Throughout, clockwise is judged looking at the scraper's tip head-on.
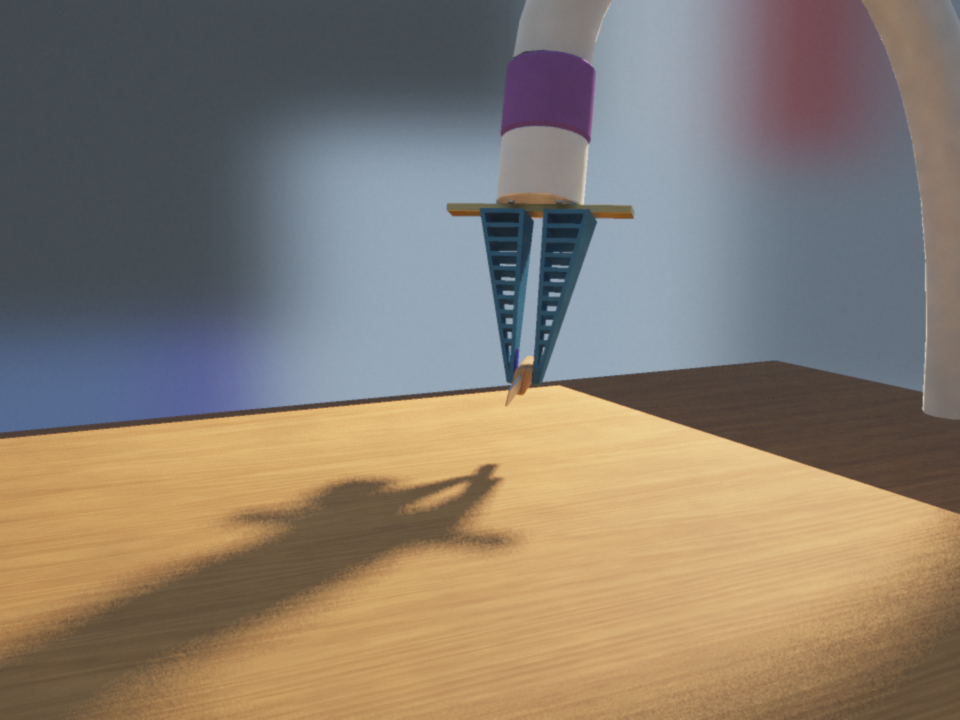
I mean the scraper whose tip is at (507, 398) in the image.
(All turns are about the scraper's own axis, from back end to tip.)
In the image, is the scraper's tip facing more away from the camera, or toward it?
toward
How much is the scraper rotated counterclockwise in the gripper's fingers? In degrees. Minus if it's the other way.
-12.2
